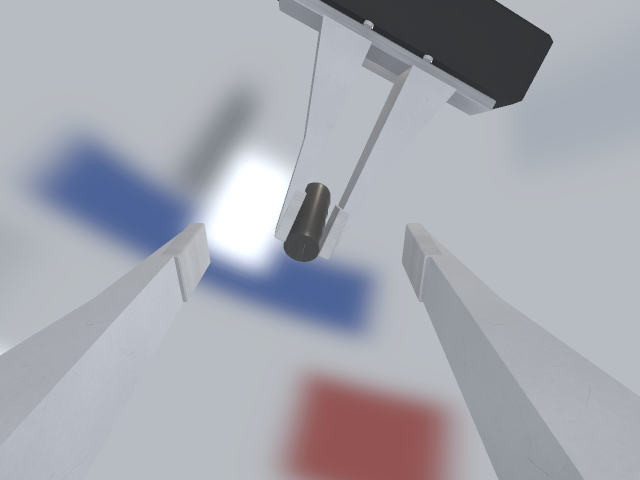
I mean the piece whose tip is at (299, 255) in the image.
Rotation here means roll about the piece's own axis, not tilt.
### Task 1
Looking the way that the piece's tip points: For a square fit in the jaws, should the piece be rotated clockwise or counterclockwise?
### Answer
counterclockwise

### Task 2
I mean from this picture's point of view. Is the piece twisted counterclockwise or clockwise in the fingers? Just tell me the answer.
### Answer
counterclockwise
